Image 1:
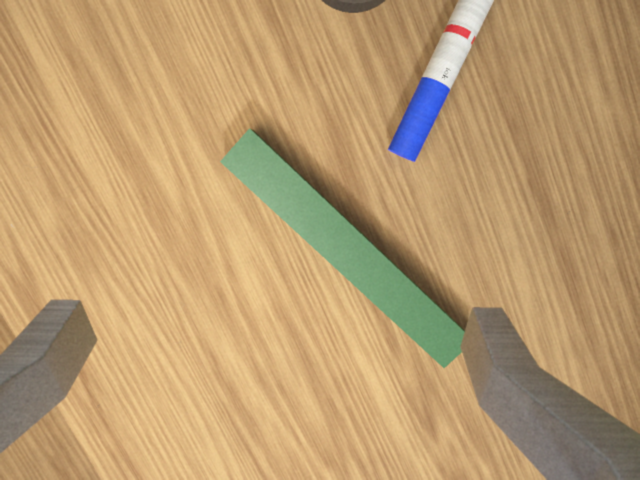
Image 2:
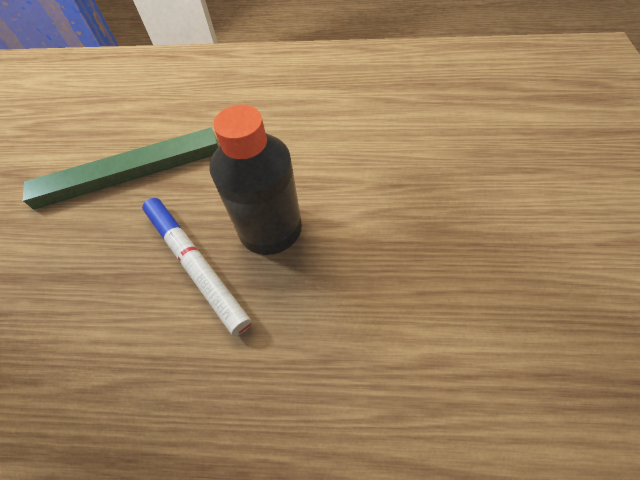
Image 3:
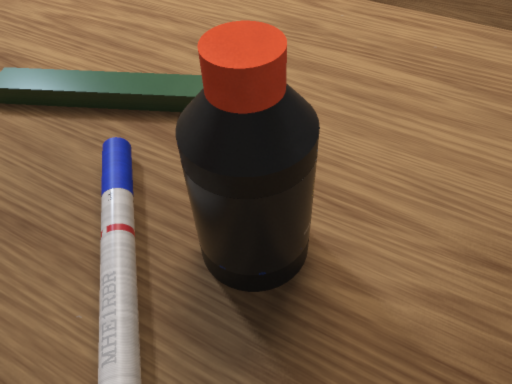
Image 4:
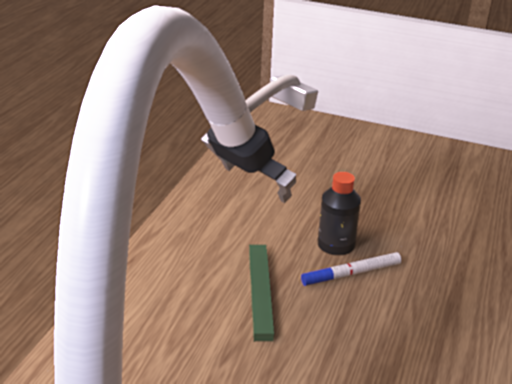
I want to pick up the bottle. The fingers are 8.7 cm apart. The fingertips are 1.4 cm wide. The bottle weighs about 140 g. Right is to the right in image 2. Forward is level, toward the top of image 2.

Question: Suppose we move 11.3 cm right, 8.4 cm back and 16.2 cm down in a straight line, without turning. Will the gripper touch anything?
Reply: Yes.
